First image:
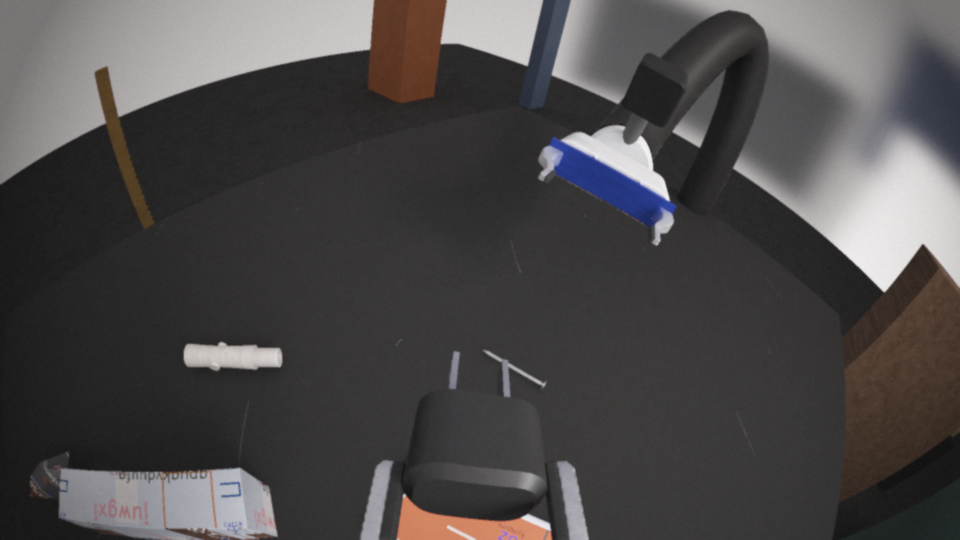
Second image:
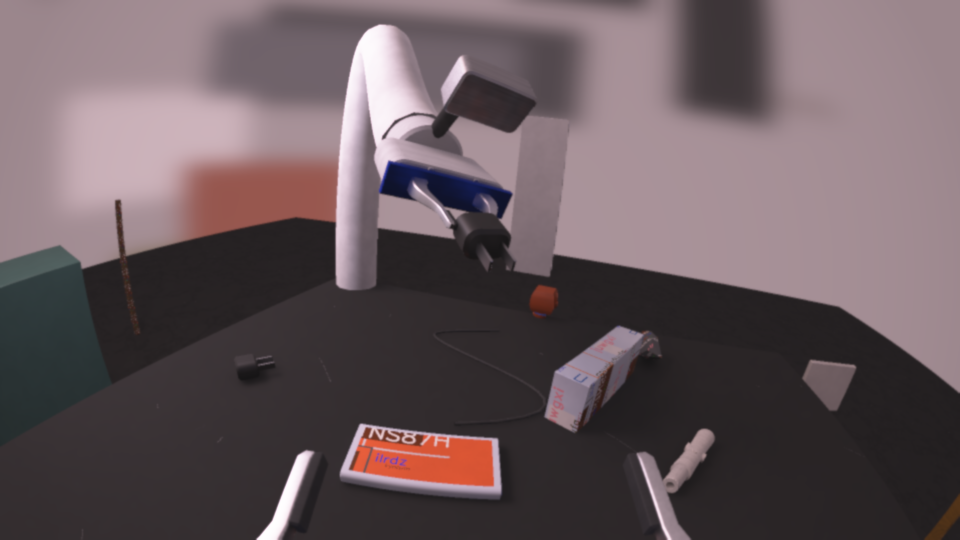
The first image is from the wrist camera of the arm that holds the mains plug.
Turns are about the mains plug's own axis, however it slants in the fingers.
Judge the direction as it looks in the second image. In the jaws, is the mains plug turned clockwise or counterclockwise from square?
counterclockwise
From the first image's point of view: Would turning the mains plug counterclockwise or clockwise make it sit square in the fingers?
counterclockwise
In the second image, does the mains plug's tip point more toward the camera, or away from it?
toward
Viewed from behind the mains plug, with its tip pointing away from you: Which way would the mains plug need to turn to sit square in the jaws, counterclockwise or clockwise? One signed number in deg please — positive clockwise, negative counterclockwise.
-11
